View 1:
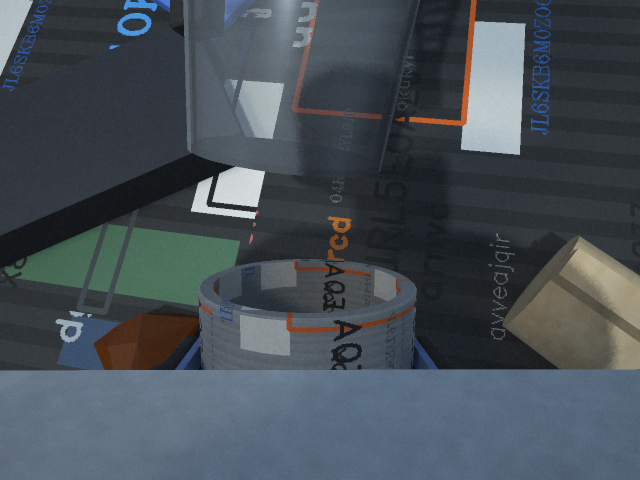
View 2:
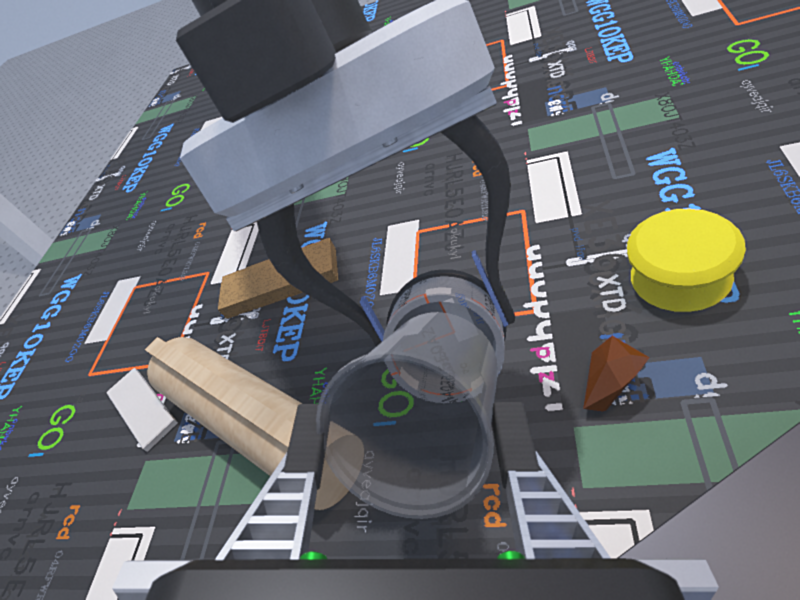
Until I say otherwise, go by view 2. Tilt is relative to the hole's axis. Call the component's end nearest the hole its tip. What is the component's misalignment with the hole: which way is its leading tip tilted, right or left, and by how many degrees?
Right, 10 degrees
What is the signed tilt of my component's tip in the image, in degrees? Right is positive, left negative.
10°
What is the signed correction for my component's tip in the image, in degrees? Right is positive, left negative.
-10°
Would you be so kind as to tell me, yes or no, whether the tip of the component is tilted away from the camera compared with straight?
Yes
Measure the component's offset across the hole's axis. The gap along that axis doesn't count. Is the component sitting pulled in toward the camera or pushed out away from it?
Pulled in toward the camera, 8 mm.
